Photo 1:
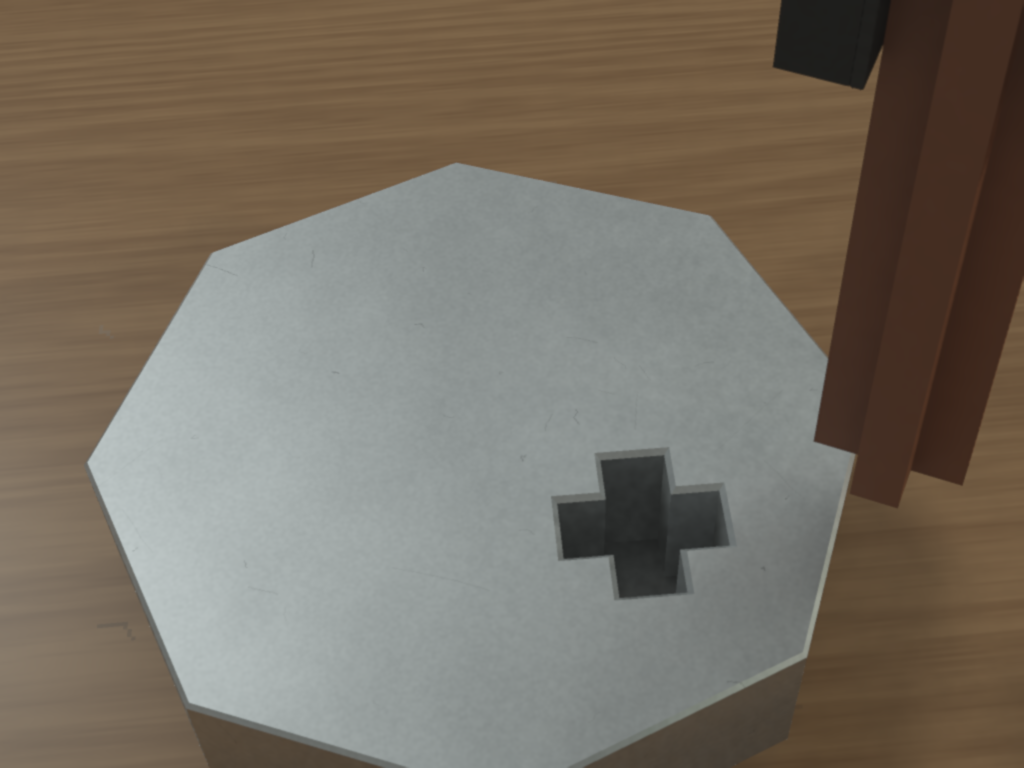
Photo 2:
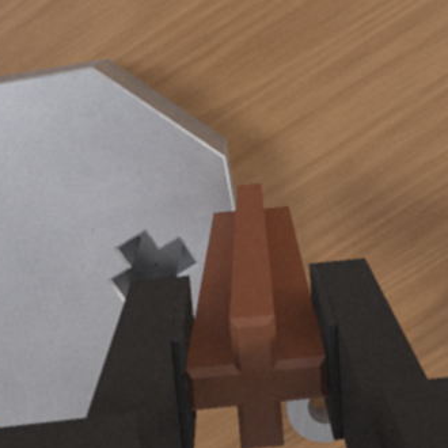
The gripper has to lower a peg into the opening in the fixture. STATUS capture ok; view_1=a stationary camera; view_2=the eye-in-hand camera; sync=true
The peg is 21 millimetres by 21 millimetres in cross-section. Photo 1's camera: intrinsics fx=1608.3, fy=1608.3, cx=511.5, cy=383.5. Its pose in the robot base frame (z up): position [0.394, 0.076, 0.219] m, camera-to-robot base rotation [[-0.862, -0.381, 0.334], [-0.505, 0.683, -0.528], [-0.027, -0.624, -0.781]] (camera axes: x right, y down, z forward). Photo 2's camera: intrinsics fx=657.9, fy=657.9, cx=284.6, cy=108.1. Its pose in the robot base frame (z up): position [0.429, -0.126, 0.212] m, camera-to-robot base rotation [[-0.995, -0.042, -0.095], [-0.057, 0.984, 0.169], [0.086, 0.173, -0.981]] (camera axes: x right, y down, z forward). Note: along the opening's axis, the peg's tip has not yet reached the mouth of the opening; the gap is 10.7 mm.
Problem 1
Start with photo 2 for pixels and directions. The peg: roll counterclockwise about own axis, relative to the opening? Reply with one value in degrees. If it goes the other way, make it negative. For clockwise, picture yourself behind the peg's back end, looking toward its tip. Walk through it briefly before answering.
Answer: Across its tip, its midline runs from (218, 222) to (285, 217)
Matched to the opening, that would run from (223, 237) to (280, 202)
So it's rolled about 28° clockwise
=> -28
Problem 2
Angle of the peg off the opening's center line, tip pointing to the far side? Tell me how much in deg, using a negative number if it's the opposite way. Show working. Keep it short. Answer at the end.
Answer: If it were straight, the peg would be seen about 20° from end-on
It's seen about 16° from end-on
Its back end leans 20 - 16 = 4° to the near side, so its tip points to the far side
=> 4
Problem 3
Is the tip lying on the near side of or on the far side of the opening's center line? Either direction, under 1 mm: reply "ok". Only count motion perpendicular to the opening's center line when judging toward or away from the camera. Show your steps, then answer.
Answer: Photo 2: tip at (252, 219), opening at (153, 272)
Photo 1: tip at (891, 451), opening at (642, 521)
Let g be the gap along the axis, d the offset away from photo 2's camera, and s the offset to the right in photo 2
s ≈ 26.6 mm
In photo 2 it looks -19.6 mm out along the axis: 0.41 g + 0.9 d - 0.14 s = -19.6
In photo 1 it looks 12.2 mm out along the axis: 0.56 g - 0.74 d - 0.39 s = 12.2
Solving: g = 10.6 mm, d = -22.5 mm
=> Near side
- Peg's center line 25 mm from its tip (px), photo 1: (921, 326)
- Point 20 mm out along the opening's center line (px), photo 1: (648, 438)
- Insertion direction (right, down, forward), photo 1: [0.03, 0.62, 0.78]
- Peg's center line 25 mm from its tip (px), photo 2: (253, 248)
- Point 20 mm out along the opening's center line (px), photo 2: (145, 303)
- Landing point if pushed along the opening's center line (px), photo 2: (250, 207)
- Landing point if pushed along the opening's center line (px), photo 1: (880, 494)
